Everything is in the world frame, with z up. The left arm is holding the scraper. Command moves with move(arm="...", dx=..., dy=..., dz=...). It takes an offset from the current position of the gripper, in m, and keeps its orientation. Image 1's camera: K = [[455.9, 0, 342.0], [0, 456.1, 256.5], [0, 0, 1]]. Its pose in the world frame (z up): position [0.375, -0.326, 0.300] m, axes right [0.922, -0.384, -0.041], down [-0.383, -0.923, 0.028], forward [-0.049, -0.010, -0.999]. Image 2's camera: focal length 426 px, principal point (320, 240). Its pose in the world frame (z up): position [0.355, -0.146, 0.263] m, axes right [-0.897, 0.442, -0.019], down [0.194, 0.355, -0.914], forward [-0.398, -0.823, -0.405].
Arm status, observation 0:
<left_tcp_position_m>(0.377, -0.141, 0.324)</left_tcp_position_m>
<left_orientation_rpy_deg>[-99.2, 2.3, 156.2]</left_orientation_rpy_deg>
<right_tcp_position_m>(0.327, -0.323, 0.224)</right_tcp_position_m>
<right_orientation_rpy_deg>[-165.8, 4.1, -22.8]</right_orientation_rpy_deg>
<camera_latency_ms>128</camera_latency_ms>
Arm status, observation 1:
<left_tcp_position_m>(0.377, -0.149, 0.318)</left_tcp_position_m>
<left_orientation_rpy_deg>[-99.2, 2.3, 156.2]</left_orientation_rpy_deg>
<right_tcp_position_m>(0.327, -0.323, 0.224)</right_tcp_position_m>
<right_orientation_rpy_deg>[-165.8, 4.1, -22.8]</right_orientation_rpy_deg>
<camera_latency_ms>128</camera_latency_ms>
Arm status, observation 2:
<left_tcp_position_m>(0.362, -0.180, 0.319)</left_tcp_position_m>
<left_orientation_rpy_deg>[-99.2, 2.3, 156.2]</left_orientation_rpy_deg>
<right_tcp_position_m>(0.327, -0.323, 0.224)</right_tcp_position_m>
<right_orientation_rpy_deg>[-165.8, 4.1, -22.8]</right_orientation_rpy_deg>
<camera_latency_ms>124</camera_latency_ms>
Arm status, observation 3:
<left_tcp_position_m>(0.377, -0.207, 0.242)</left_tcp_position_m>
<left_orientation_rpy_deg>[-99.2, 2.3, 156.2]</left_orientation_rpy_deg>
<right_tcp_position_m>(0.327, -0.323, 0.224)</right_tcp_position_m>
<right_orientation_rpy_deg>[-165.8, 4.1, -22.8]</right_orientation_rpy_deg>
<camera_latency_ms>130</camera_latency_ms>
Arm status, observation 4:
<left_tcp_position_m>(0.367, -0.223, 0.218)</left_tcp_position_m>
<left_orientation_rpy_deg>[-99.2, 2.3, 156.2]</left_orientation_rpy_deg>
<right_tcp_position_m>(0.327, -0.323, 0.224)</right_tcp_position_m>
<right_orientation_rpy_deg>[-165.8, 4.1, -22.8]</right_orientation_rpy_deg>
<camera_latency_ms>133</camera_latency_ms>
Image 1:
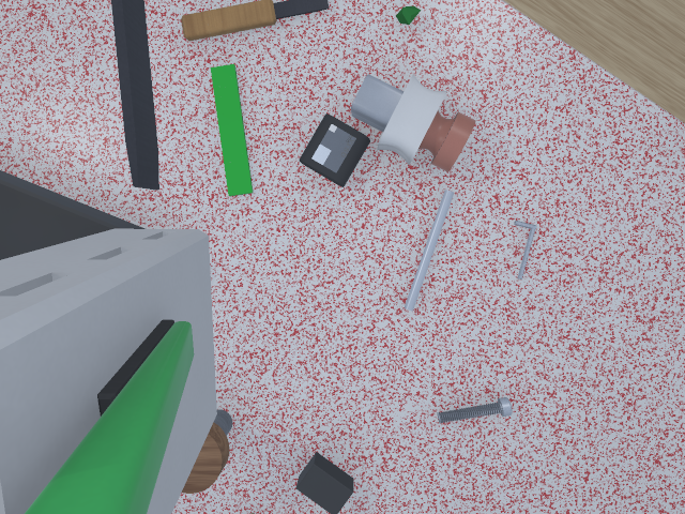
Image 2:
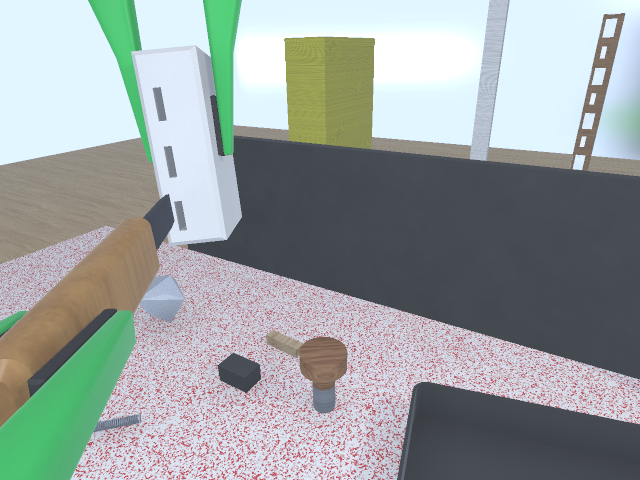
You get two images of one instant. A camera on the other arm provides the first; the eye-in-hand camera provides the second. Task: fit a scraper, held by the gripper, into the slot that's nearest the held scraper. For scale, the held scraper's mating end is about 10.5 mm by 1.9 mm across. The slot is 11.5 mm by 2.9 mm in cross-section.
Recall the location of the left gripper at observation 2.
(0.362, -0.180, 0.319)
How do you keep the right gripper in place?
move(arm="right", dx=0.000, dy=0.000, dz=0.000)
